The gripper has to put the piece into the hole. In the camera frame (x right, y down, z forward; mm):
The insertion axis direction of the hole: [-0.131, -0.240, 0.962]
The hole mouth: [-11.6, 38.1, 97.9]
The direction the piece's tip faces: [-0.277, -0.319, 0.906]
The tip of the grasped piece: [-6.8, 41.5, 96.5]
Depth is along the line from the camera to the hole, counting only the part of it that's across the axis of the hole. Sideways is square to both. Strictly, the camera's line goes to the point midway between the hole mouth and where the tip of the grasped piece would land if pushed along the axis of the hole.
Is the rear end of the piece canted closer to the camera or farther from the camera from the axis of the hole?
Farther
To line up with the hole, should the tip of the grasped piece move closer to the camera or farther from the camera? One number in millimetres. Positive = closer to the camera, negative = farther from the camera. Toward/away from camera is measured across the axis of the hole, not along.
3.1
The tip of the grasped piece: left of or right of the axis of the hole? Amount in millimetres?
Right, 4.4 mm
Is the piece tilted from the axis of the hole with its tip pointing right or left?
Left
